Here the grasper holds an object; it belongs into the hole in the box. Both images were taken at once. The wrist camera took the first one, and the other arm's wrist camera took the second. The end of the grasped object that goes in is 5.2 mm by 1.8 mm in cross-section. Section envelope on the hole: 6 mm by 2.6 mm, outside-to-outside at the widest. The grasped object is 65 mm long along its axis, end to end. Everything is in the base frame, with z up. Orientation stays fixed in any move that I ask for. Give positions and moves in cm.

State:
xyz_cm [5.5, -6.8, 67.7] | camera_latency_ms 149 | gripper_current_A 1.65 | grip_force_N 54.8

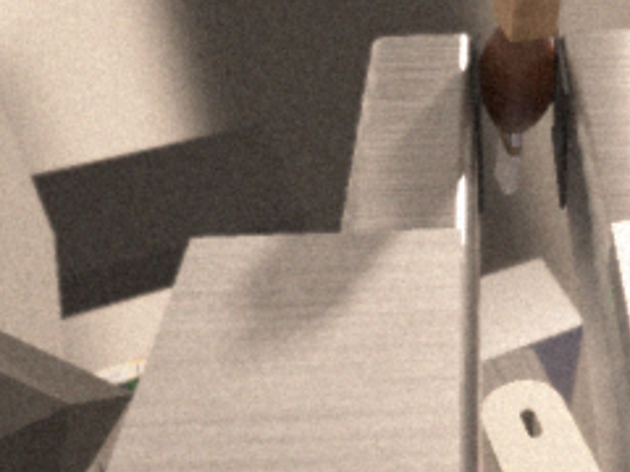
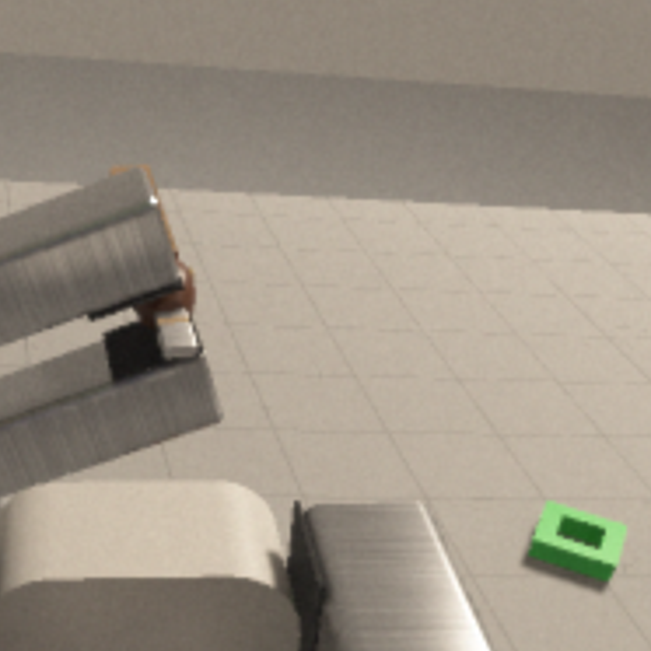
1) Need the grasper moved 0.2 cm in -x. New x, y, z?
[5.3, -6.8, 67.7]

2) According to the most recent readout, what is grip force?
54.8 N
